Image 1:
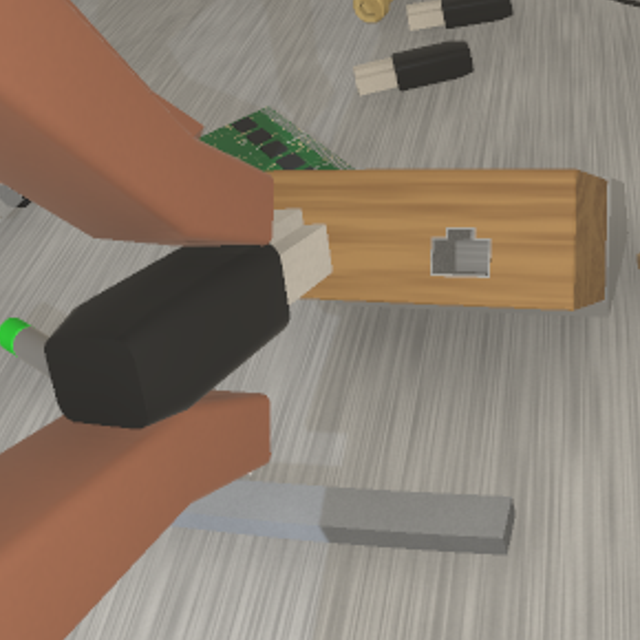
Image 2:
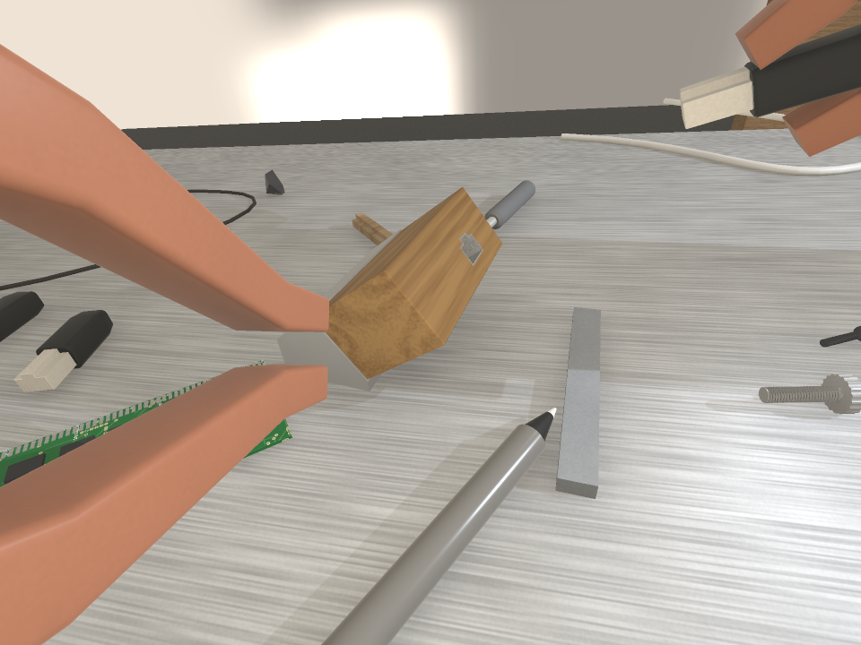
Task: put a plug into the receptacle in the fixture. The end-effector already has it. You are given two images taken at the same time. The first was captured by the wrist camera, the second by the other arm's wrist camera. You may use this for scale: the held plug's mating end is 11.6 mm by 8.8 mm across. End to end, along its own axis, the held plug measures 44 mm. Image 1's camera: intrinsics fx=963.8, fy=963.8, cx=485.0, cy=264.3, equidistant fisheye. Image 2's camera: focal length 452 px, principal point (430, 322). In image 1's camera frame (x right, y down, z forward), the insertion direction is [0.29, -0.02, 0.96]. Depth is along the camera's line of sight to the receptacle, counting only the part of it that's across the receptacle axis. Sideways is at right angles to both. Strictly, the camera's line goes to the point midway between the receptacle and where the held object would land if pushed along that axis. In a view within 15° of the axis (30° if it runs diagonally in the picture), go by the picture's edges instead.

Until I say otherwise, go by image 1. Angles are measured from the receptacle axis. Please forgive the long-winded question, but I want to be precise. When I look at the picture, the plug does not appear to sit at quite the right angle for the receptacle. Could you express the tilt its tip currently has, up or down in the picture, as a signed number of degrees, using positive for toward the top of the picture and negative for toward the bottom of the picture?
+17°

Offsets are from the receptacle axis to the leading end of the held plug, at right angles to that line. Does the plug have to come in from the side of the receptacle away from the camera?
No

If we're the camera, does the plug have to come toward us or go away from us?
away from us

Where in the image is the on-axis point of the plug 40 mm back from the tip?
(116, 367)

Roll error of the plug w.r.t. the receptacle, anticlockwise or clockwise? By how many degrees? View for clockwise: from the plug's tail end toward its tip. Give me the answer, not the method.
anticlockwise, 1°

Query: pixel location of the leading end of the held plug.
(291, 247)

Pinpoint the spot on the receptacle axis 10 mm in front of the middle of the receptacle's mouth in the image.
(444, 258)

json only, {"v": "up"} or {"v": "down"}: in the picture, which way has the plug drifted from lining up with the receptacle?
{"v": "up"}

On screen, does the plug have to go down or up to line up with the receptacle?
Down

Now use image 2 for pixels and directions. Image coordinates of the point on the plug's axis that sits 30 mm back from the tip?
(825, 66)

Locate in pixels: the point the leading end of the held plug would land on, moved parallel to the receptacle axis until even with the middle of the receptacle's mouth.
(469, 241)

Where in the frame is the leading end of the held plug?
(682, 111)

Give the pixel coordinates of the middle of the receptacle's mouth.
(472, 249)

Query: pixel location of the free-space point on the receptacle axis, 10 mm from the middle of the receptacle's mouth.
(493, 236)

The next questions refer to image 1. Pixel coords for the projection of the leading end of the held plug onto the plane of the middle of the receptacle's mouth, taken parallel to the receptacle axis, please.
(466, 244)

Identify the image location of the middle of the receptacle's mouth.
(460, 257)

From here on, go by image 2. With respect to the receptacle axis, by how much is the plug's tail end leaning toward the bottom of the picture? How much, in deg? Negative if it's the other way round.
16

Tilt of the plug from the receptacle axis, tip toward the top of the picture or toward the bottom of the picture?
up
